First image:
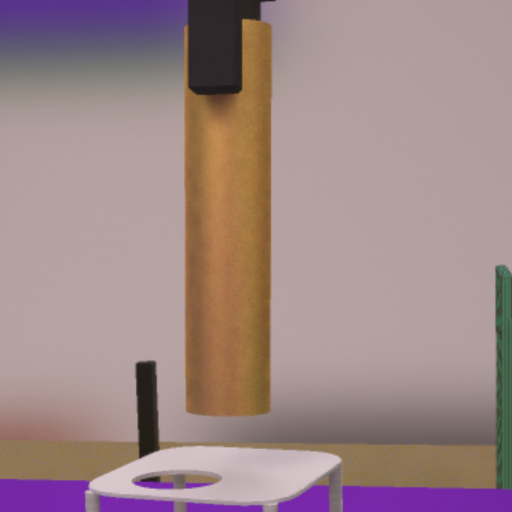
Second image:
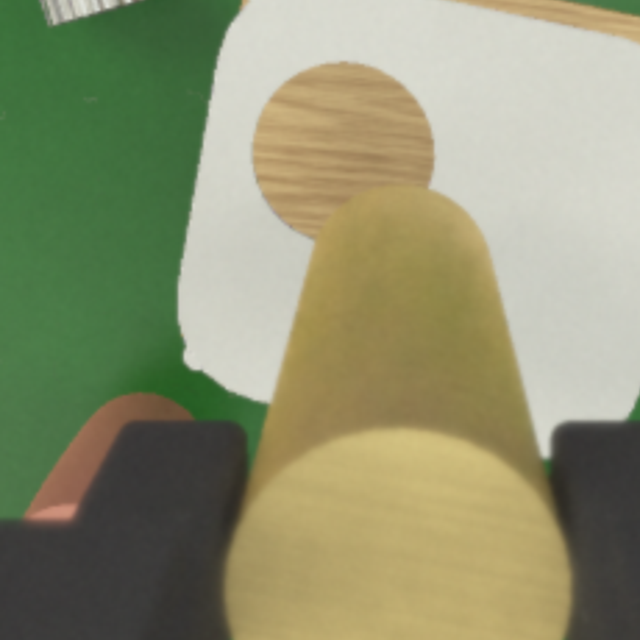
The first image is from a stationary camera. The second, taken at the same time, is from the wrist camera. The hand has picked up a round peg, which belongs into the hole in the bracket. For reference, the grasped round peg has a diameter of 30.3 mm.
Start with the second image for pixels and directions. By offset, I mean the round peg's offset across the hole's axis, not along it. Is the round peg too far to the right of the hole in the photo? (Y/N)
Y
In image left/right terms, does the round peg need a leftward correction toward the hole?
Yes
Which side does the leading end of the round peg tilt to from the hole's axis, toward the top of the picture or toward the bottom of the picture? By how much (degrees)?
1° up
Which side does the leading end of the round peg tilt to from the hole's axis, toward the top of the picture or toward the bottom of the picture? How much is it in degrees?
1° up
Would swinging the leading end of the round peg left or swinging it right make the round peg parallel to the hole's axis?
right
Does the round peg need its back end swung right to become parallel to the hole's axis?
no
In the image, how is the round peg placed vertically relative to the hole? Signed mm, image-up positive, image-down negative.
-17.2 mm
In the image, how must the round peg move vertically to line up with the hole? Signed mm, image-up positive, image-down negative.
+17.2 mm
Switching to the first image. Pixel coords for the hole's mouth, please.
(176, 479)
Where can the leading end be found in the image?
(227, 410)
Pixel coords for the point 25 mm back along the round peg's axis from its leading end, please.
(227, 341)
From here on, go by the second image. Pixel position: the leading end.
(400, 276)
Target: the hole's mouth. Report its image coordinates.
(343, 155)
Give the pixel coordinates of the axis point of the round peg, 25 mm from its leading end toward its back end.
(400, 310)
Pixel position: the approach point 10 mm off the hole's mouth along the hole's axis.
(339, 161)
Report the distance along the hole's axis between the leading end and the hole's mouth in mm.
22.9 mm
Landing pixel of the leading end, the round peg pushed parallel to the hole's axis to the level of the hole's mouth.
(404, 252)
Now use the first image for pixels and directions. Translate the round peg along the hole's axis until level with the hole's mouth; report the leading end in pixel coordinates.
(229, 473)
